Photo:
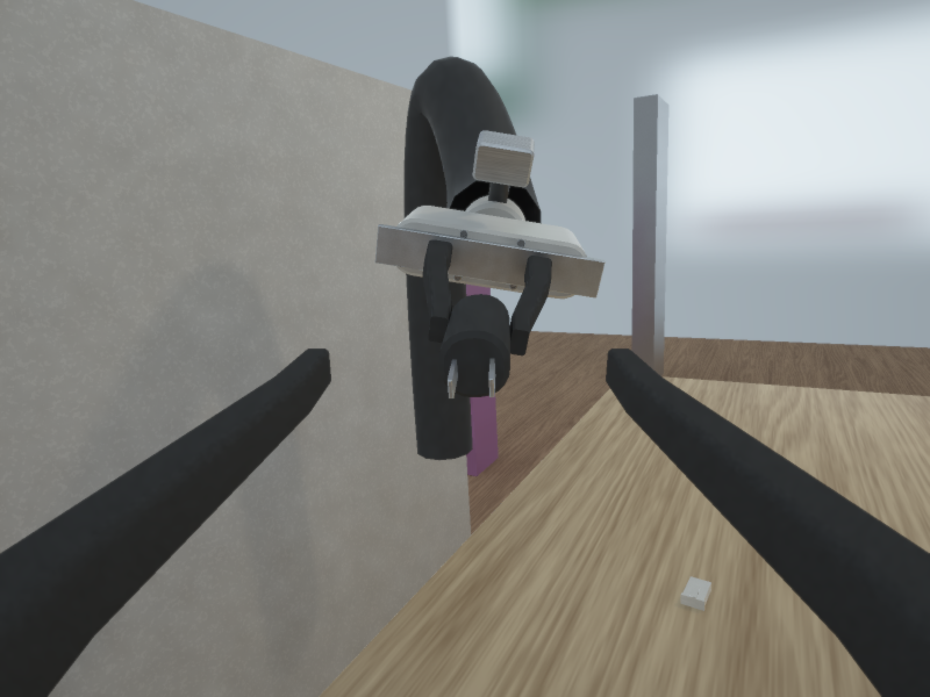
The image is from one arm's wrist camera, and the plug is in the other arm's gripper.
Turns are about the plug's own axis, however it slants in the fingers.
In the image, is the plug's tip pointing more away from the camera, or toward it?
Toward
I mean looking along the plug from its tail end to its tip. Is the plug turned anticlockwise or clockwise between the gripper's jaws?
Clockwise
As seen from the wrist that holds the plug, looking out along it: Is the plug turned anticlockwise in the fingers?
No
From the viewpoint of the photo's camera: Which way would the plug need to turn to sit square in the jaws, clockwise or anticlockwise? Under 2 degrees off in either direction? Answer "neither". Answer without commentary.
Clockwise
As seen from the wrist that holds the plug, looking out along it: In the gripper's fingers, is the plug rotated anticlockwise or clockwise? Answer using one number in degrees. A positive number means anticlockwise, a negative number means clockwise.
-12
